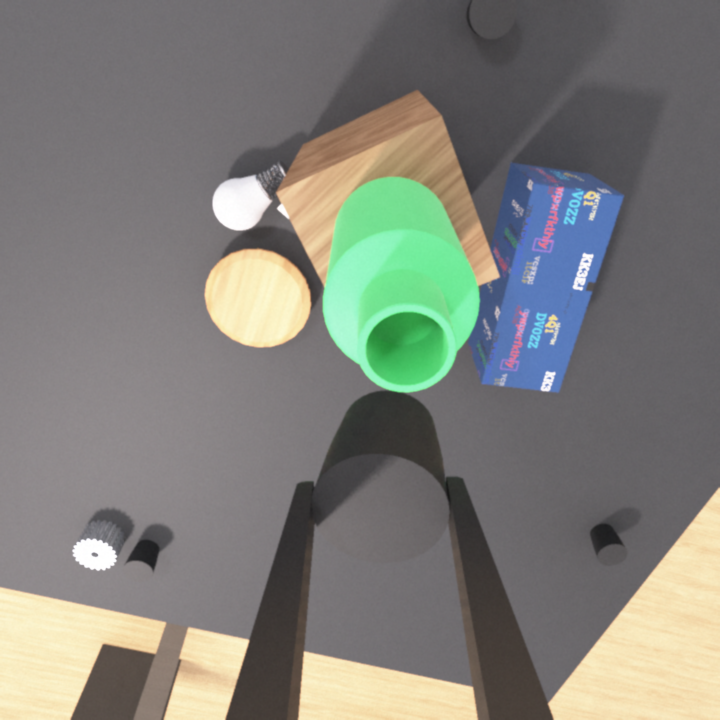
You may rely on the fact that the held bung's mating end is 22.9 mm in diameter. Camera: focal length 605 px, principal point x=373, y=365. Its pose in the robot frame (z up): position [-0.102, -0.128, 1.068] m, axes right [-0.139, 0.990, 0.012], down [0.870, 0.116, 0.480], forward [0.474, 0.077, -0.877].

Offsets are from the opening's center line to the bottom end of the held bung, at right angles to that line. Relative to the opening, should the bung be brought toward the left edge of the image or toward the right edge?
It should be brought toward the right edge.
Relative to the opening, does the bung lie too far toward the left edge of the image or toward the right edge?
It lies too far toward the left edge.
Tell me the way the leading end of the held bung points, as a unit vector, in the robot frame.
[0.02, 0.10, -0.99]
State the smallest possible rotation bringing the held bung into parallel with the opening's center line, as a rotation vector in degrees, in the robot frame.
[-6, 1, 0]
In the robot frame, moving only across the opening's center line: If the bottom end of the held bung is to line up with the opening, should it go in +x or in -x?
+x
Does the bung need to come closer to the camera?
No.
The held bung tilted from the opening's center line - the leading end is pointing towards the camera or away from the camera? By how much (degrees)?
away, 3°
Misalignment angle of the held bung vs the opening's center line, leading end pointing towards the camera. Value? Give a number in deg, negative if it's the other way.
-3
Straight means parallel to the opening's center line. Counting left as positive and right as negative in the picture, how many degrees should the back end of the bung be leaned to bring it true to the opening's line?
-5°
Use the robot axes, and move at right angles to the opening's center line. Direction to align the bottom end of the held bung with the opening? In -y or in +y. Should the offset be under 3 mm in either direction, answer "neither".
+y
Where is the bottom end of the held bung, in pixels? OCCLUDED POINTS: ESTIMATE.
x=388, y=431
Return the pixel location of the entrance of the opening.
x=407, y=349
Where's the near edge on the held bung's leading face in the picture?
x=384, y=390
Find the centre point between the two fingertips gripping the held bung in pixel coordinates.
x=380, y=489
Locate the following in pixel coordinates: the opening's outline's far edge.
x=410, y=385
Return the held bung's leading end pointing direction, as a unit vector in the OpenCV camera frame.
[0.08, -0.45, 0.89]
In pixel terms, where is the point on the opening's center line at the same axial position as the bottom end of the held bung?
x=419, y=440
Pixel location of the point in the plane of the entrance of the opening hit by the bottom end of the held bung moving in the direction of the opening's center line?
x=383, y=341
